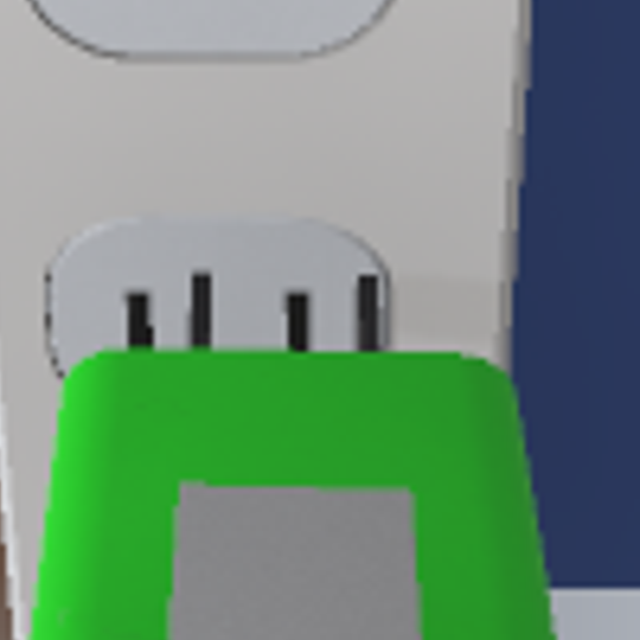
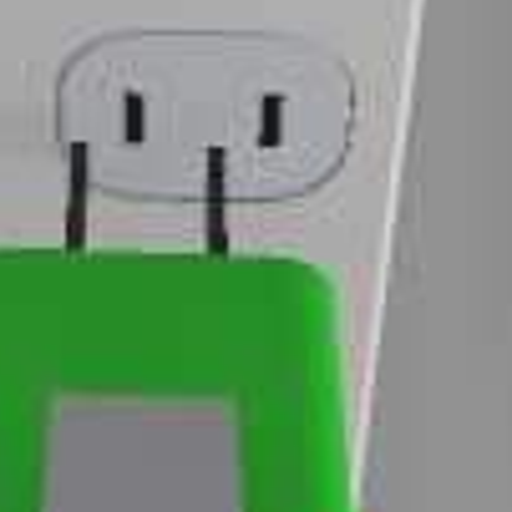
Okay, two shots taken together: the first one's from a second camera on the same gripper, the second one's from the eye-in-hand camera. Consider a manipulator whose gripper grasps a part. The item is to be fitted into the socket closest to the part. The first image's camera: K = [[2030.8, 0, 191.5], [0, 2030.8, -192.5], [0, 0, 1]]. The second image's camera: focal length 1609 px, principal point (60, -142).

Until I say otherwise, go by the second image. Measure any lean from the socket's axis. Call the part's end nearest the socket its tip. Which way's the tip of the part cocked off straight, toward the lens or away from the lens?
Toward

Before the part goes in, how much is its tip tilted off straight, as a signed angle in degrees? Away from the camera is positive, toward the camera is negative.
-3.5°

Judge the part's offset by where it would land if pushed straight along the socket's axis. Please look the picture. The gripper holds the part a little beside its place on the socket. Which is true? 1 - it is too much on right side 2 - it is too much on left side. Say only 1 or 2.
2

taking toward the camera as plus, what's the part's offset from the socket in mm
-3.9 mm

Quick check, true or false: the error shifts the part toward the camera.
False
